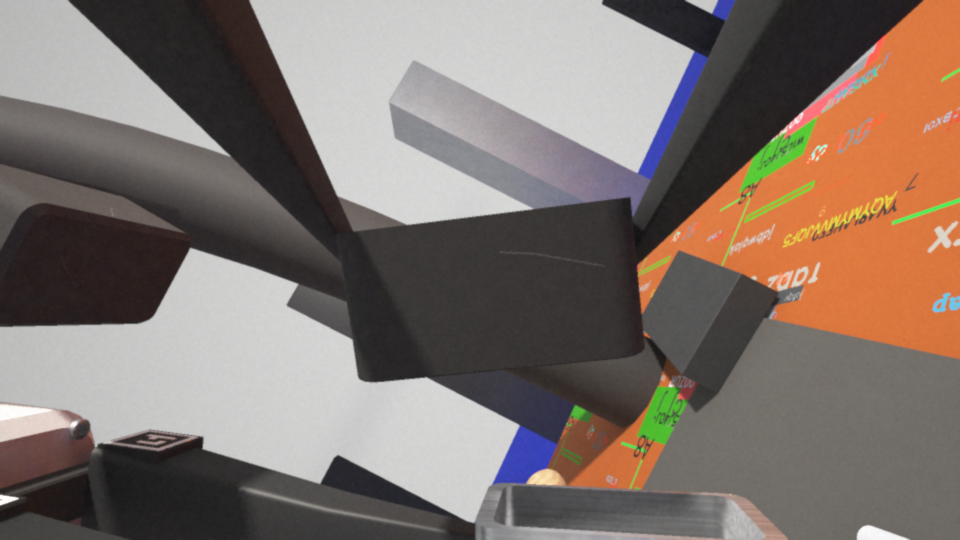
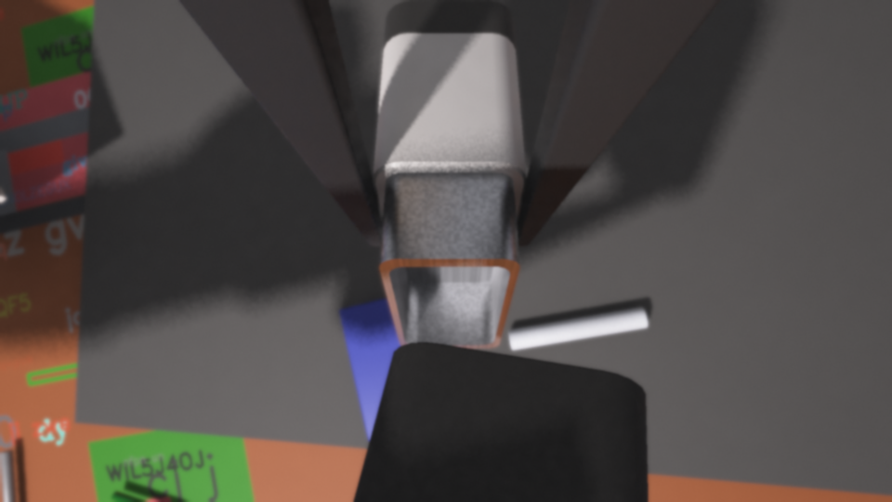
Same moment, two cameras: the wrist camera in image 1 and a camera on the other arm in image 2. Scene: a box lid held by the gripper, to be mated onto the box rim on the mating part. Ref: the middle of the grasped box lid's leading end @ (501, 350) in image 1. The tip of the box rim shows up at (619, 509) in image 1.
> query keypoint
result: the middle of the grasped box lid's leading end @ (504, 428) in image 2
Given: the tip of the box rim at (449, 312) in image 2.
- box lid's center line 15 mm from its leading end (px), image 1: (492, 278)
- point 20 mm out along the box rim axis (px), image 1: (618, 397)
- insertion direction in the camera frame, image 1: [-0.01, 1.00, -0.07]
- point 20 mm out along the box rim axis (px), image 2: (449, 407)
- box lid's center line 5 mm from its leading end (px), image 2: (500, 462)
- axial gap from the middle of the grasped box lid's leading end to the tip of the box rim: 27.7 mm
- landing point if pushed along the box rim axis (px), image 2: (496, 265)
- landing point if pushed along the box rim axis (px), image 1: (500, 488)
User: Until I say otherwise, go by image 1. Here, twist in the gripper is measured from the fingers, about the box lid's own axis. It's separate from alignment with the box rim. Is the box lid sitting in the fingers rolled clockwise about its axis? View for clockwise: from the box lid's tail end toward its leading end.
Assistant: yes
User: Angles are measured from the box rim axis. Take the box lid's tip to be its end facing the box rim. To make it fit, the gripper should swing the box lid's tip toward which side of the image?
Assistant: Left
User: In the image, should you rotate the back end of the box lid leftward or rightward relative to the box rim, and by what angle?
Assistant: Rightward, 6°
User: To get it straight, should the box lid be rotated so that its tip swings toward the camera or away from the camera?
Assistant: Toward the camera
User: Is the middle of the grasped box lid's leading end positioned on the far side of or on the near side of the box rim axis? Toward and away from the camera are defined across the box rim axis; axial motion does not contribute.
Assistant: far side
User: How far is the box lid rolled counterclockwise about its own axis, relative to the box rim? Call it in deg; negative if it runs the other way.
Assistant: 2
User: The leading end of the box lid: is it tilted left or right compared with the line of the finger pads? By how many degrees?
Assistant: 7 deg right
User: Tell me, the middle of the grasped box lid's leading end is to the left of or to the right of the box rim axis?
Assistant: left
